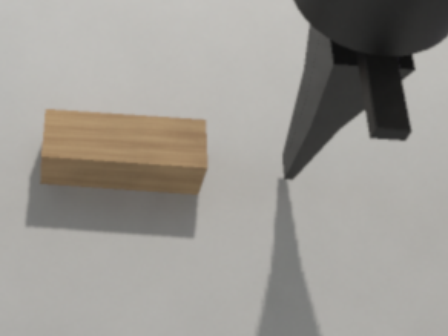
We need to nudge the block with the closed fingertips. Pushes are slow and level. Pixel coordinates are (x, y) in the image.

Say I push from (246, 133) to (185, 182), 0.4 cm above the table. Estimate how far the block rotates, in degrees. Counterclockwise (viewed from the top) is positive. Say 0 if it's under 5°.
-10
